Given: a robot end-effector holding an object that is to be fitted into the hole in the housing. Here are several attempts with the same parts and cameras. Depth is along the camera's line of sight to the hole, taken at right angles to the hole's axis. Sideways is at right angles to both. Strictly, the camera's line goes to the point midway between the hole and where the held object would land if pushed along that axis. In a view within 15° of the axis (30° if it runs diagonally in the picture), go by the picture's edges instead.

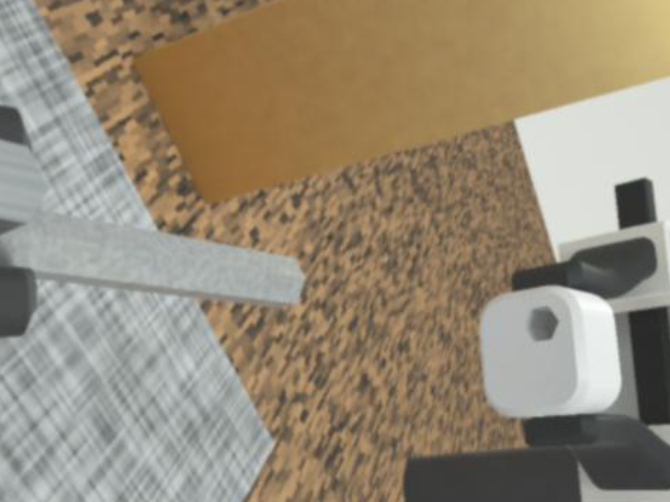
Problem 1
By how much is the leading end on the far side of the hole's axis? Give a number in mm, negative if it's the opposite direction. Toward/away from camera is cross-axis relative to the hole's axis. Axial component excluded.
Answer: 0
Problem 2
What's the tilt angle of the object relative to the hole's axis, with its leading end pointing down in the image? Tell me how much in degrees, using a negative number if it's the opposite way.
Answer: 0

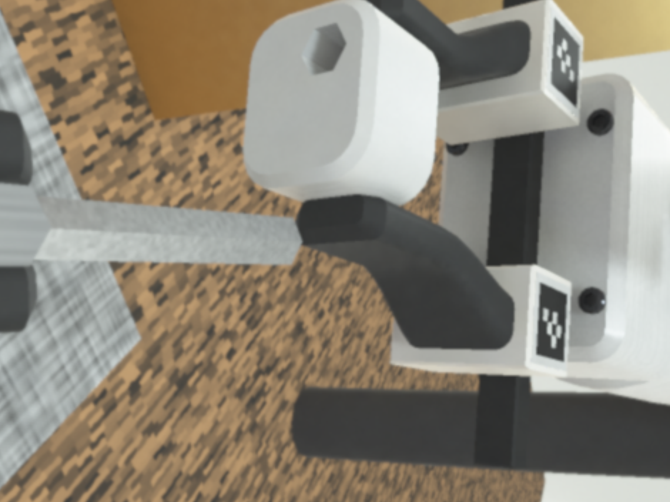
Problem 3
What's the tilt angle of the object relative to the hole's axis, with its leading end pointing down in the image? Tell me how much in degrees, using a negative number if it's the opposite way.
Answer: -10

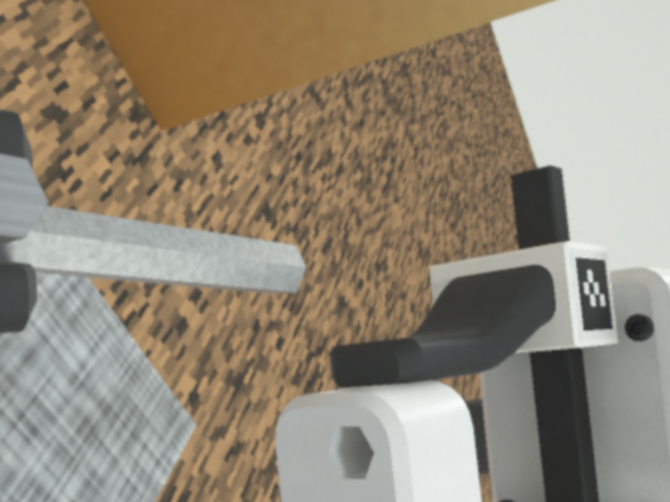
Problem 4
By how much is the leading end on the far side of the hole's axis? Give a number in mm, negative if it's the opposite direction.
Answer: 5
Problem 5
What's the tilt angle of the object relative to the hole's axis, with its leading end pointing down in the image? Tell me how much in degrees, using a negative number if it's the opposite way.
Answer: 5

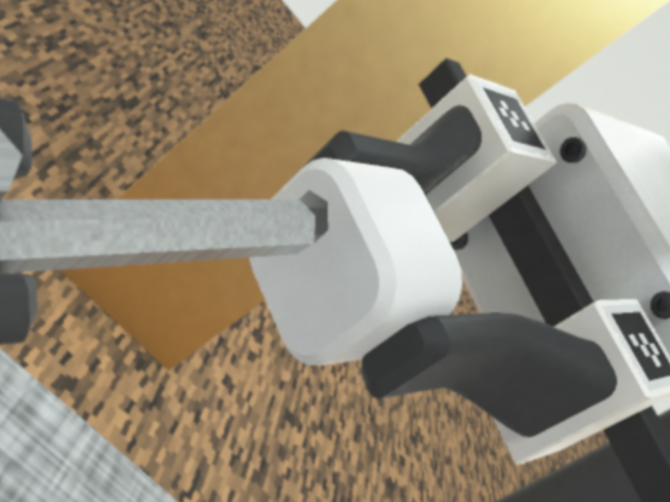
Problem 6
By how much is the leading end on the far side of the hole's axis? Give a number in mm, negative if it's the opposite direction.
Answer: -3
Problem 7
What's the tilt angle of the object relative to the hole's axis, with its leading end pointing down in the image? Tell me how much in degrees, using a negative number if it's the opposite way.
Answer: -4
